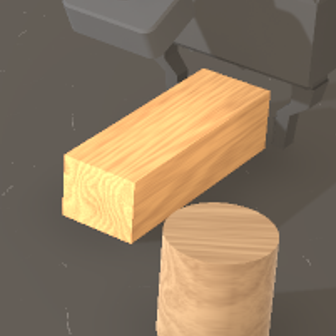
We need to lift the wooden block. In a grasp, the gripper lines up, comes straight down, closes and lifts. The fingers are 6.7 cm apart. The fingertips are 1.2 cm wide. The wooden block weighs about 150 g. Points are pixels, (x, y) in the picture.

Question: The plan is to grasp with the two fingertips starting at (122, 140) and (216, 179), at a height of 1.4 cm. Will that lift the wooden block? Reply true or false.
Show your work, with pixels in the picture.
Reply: Way in: clear.
The fingers overlap it by 2.5 cm from their tips.
Width at the pads: 4.7 cm
Once gripped, the pads press on it head-on.
Weight: about 150 g
Center of mass: (169, 151), 0.1 cm horizontally from the middle of where it's gripped
The pads can hold that.
Answer: true
